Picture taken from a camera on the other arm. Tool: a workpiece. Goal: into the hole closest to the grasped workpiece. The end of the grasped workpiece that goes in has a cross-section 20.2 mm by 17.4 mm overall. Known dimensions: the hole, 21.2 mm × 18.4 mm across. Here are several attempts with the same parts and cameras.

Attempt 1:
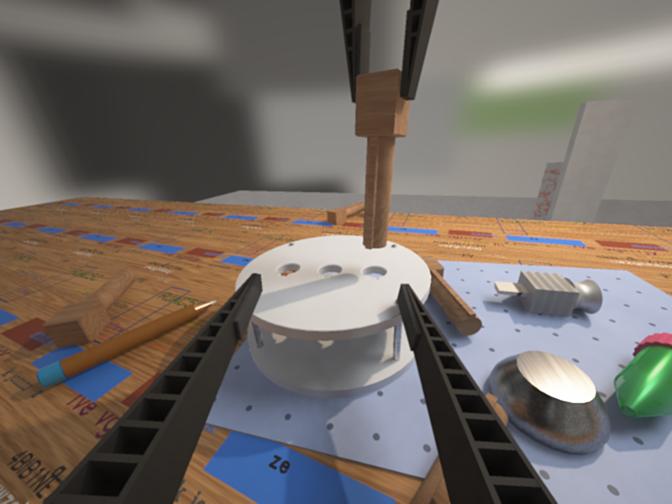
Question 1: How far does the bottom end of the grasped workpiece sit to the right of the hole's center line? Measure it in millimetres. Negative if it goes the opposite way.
0.3
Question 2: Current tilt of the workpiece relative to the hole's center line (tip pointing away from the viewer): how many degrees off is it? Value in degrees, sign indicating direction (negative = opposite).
-2
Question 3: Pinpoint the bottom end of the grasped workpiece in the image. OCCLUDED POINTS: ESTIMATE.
(374, 244)
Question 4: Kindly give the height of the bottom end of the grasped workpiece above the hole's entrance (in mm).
22.3

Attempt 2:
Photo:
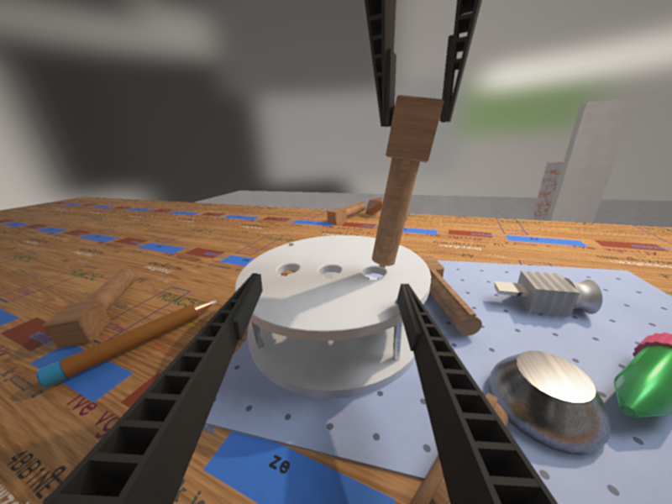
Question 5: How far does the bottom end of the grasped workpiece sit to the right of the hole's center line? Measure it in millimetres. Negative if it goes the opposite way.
6.7
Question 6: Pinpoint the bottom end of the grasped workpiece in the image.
(383, 260)
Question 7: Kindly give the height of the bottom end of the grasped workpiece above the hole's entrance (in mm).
10.0

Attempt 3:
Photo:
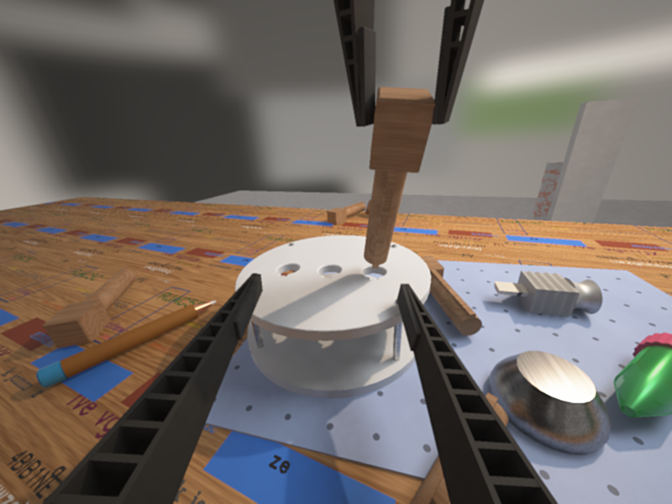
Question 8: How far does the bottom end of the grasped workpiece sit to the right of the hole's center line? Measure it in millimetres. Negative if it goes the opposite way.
1.0
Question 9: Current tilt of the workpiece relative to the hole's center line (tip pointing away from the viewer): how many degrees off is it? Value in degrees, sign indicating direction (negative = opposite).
20
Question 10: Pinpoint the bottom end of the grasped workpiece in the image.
(375, 256)
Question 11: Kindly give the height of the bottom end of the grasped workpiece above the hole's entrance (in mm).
14.0

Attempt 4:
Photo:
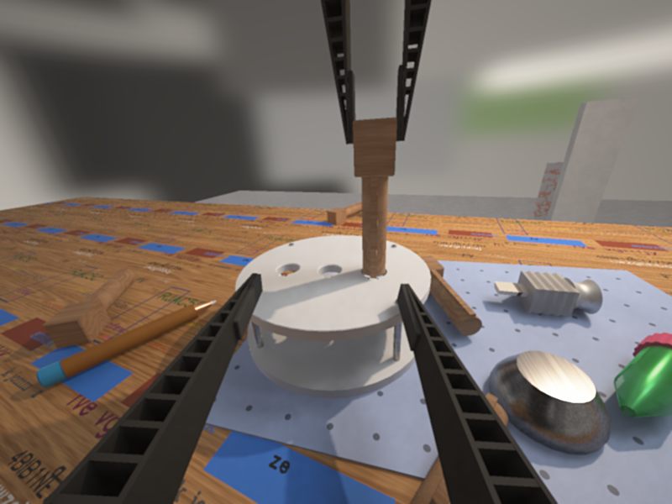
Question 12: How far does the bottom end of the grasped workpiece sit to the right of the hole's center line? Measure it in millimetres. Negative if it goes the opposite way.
0.0
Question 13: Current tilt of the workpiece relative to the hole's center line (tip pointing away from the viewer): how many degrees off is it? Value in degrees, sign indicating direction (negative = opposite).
0
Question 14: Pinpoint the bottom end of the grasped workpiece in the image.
(373, 271)
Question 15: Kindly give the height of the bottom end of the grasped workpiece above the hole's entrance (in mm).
0.1

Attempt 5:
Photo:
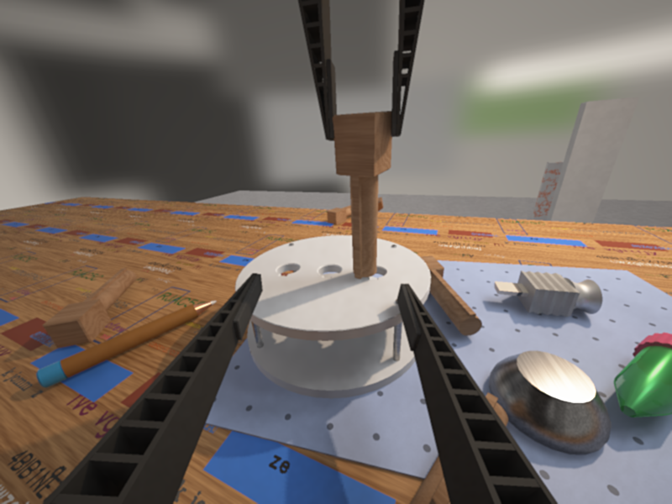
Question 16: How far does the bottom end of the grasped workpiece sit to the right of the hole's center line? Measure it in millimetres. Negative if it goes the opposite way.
-6.8
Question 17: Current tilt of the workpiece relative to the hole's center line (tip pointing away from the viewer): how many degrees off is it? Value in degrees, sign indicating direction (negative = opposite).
5
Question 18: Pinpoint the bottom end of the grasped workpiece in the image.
(364, 270)
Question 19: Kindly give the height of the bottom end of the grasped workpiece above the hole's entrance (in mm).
3.5
